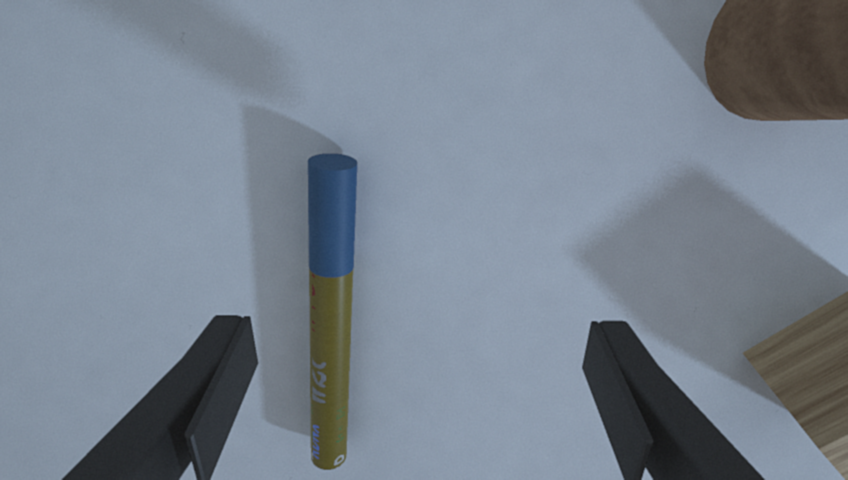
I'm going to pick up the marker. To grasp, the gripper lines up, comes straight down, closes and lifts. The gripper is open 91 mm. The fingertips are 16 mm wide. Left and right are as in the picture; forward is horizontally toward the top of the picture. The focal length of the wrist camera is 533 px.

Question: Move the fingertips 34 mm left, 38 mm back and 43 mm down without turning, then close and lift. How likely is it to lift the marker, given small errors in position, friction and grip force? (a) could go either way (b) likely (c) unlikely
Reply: c

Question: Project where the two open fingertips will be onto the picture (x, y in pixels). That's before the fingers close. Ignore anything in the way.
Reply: [212, 346] and [452, 349]

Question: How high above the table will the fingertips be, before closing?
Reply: 15 mm

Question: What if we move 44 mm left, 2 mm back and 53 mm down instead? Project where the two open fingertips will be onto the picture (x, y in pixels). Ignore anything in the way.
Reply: [177, 250] and [426, 254]

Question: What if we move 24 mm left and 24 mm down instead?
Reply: [199, 291] and [489, 295]

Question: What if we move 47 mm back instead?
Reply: [277, 456] and [564, 460]

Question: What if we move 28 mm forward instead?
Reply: [238, 250] and [601, 256]

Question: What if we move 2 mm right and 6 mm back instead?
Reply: [266, 355] and [591, 360]
